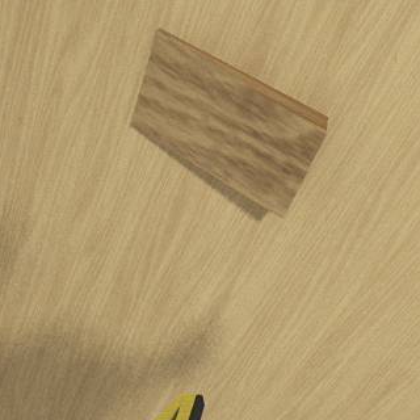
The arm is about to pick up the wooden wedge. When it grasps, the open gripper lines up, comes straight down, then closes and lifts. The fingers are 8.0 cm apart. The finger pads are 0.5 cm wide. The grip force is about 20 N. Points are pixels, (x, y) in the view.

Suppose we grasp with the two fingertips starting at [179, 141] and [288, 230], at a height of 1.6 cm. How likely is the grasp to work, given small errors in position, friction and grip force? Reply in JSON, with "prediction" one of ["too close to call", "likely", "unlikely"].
{"prediction": "unlikely"}
